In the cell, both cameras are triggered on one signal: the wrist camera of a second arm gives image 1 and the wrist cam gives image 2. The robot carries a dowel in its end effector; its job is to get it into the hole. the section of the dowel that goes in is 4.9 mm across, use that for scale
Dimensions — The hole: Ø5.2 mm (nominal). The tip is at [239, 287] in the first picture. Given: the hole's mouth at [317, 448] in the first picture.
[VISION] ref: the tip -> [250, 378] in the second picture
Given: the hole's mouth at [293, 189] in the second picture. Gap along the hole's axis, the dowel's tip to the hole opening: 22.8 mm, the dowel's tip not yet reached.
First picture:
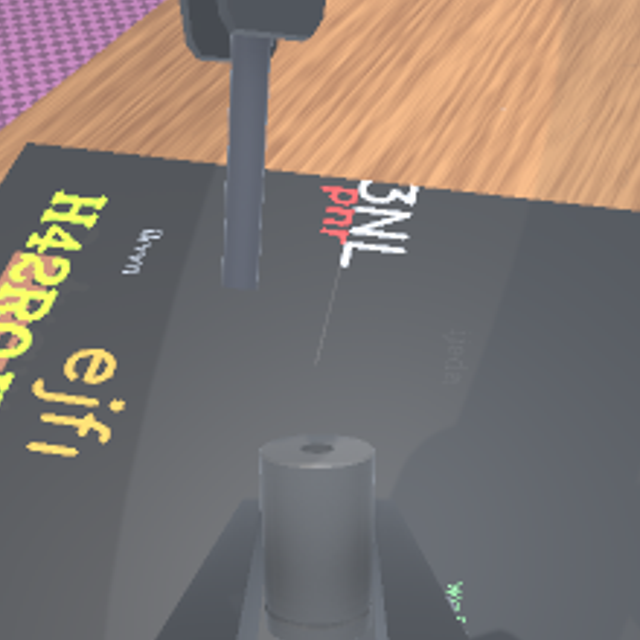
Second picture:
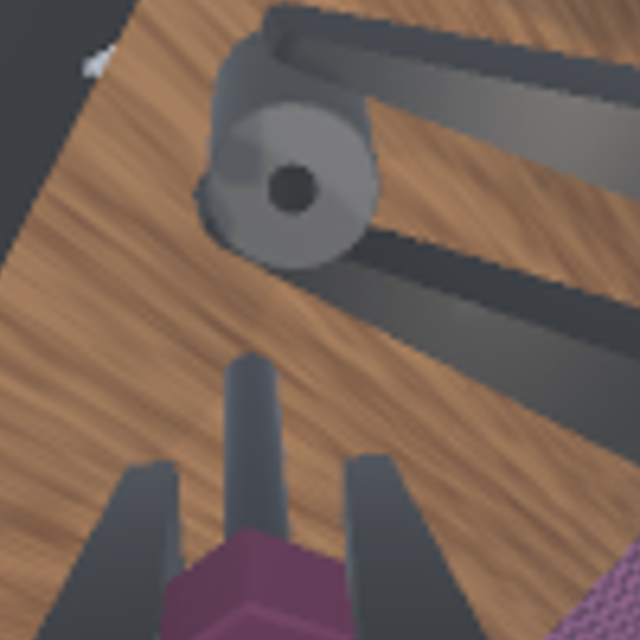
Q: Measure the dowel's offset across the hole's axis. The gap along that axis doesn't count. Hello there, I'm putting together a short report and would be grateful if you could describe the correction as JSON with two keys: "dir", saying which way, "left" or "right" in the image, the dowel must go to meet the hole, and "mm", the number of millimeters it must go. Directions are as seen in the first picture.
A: {"dir": "right", "mm": 10.4}
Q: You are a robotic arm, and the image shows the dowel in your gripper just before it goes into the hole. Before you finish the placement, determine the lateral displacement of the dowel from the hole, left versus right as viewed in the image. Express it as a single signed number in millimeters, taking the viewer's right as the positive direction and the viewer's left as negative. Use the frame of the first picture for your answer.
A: -10.4 mm
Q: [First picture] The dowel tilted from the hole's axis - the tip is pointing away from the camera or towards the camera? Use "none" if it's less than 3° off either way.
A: none
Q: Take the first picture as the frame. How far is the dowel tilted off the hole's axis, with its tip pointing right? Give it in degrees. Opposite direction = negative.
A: -6
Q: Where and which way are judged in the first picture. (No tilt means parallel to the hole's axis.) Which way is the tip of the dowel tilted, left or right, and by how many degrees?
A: Left, 6 degrees
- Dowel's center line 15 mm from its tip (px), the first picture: [245, 167]
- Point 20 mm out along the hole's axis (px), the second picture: [296, 267]
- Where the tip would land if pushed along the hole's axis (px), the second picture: [252, 279]
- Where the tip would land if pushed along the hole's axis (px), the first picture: [247, 448]
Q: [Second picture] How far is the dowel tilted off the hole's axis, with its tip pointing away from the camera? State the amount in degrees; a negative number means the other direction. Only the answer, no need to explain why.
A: 5
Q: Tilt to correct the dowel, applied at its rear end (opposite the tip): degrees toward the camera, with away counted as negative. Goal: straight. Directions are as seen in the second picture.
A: -5°
